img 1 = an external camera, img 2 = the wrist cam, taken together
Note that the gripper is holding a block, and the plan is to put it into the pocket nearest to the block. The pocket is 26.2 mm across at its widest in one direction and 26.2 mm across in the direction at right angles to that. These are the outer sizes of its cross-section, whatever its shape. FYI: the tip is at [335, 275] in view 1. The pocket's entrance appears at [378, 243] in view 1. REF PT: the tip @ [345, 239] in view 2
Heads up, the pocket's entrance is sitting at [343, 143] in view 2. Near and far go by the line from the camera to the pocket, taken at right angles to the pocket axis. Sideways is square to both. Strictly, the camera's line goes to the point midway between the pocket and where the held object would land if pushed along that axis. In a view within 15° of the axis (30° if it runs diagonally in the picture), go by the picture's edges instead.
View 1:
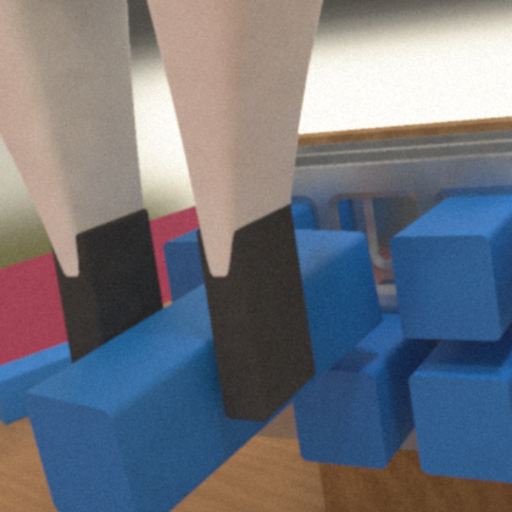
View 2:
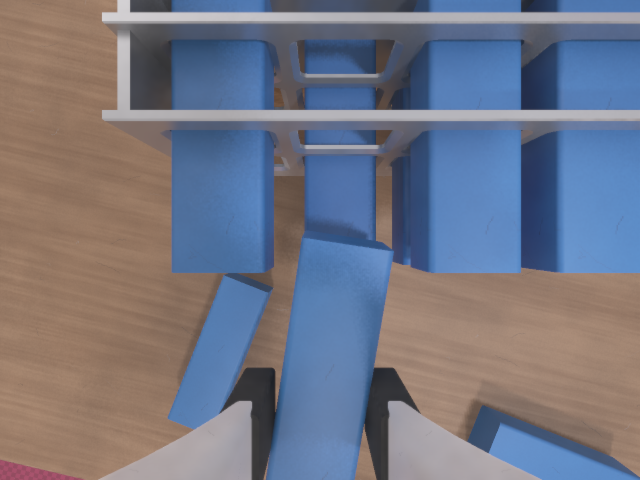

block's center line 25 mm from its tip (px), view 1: [272, 322]
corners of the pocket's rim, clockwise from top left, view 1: [332, 200], [414, 196], [426, 287], [344, 287]
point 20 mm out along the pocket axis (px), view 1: [347, 265]
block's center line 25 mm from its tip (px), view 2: [332, 323]
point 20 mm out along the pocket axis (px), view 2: [343, 212]
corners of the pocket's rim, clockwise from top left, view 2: [295, 131], [397, 131], [382, 152], [300, 152]
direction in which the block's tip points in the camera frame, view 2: [0.15, -0.98, -0.10]
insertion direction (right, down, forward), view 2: [0.00, -1.00, 0.00]
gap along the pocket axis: 27.8 mm
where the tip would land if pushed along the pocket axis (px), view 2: [345, 143]
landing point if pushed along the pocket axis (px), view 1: [380, 243]
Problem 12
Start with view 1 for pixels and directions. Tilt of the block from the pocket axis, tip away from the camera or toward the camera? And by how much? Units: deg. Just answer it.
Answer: 10 degrees toward
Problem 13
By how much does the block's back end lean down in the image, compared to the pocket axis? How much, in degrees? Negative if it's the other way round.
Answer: 1
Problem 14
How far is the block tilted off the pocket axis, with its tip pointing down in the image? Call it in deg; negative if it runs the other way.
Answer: -1
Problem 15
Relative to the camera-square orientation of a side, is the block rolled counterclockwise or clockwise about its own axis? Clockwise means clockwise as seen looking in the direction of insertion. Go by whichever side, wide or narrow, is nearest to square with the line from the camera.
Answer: clockwise
